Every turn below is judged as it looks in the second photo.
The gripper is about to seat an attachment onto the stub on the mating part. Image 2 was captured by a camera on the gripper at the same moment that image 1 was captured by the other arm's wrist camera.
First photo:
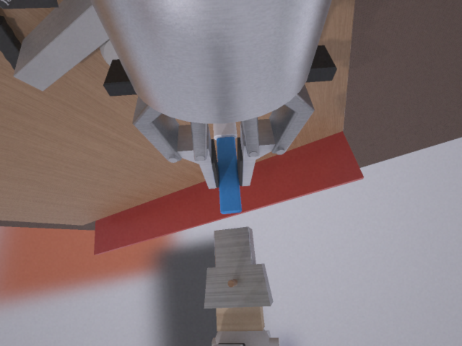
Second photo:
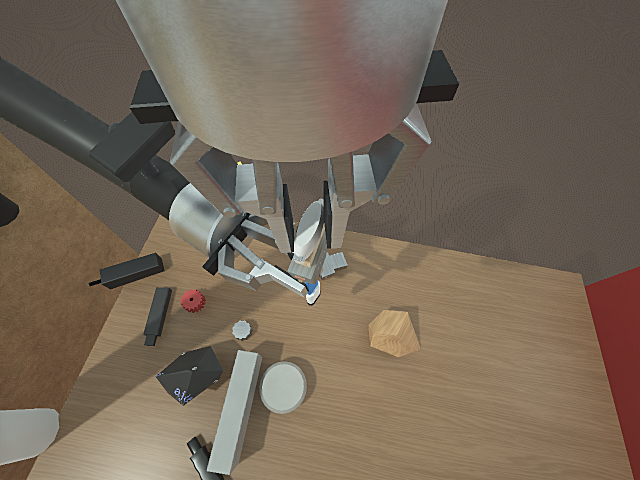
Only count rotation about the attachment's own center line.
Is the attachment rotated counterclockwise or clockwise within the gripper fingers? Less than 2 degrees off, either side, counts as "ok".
Clockwise
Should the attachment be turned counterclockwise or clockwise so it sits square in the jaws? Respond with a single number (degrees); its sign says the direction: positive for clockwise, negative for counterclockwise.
-24.5
